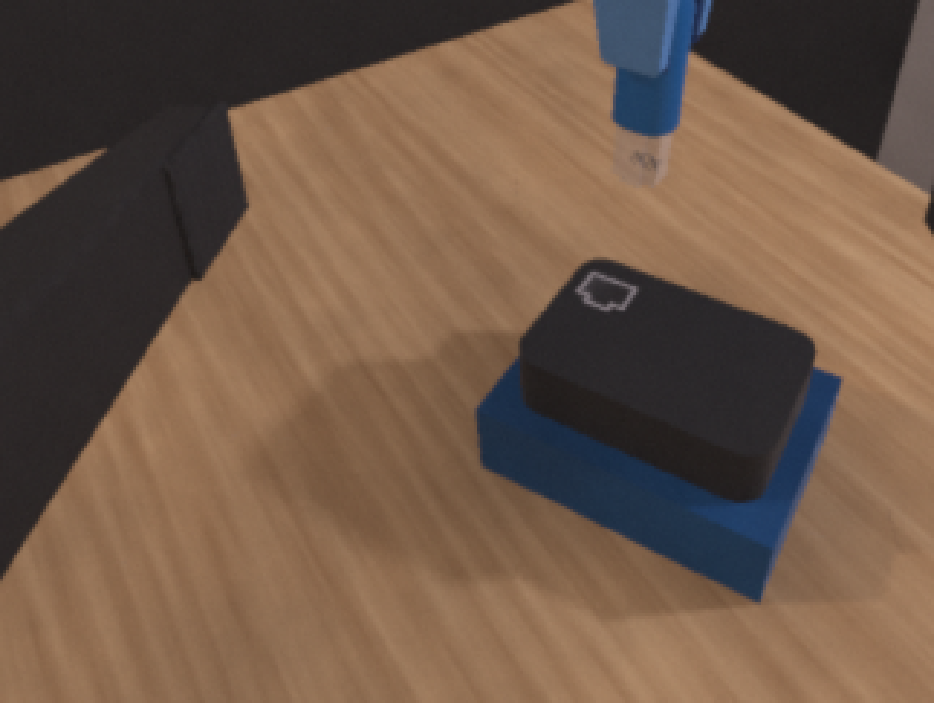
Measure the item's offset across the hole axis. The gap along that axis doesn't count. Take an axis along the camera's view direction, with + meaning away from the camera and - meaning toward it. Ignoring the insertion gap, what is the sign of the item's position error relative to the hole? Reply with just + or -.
-
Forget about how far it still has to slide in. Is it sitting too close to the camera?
Yes
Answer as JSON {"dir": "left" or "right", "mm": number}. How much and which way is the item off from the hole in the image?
{"dir": "right", "mm": 6.8}
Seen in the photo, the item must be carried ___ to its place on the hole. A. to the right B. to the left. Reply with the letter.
B
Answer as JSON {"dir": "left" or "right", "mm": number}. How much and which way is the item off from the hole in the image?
{"dir": "right", "mm": 6.8}
